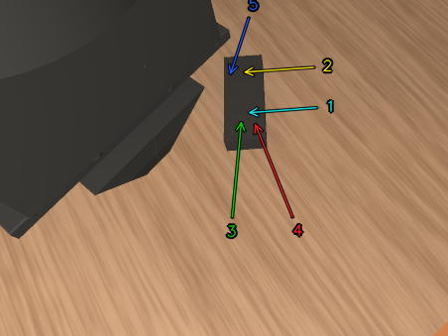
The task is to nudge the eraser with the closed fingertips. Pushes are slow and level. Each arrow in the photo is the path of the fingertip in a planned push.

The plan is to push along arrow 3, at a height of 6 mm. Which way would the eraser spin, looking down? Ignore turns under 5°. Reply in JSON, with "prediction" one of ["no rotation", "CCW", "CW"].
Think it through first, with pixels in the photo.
The push goes from [232, 217] to [241, 122].
In the photo, it goes mostly up.
The center of mass is at [244, 101].
The push's line passes through the center of mass.
Pushing up, through the center of mass, slides it with almost no turn.
Answer: {"prediction": "no rotation"}
